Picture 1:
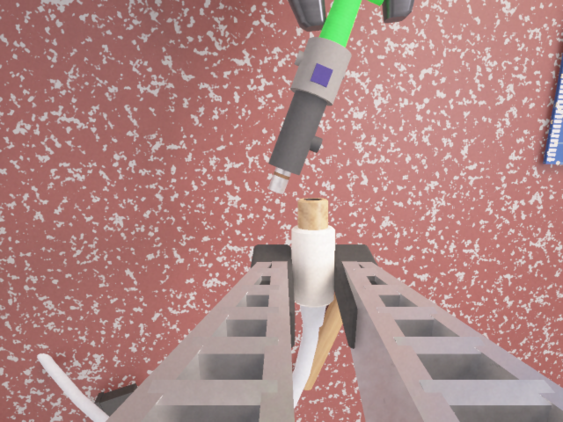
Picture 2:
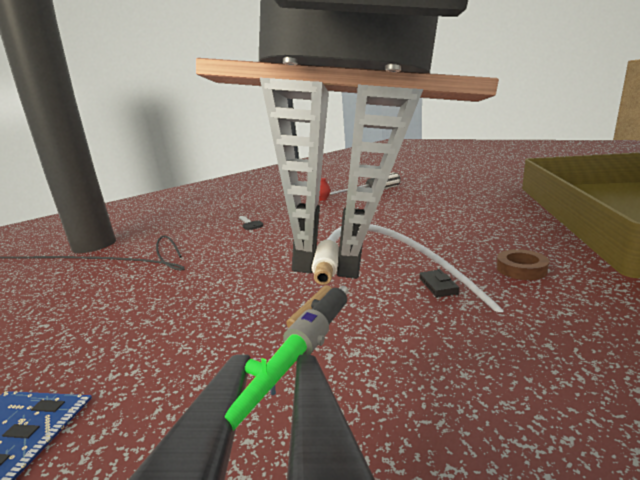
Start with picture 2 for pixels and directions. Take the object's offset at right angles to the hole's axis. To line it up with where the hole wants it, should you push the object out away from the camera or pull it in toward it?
Pull in
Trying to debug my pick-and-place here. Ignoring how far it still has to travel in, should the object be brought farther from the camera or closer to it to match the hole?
Closer
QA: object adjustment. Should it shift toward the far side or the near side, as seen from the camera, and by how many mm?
Near side, 3.0 mm
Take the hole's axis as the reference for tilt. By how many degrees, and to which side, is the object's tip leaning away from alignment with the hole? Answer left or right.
21.4 degrees, right
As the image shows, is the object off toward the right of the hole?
Yes
